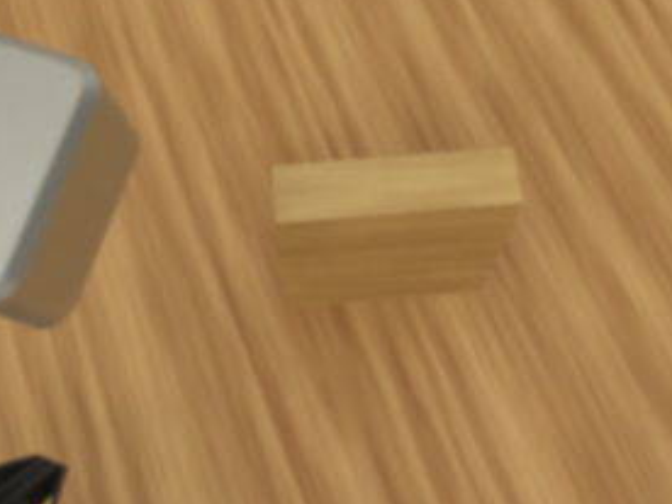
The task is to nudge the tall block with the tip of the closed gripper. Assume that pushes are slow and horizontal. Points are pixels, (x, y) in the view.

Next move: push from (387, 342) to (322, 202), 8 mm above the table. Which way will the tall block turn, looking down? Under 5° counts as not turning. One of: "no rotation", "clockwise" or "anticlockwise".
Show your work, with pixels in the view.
In the view, it goes mostly up.
The center of mass is at (387, 235). Projected to the push's height, it's at (382, 268).
The push's line passes left of the center of mass.
Pushing up, left of the center of mass, turns it clockwise.
Answer: clockwise
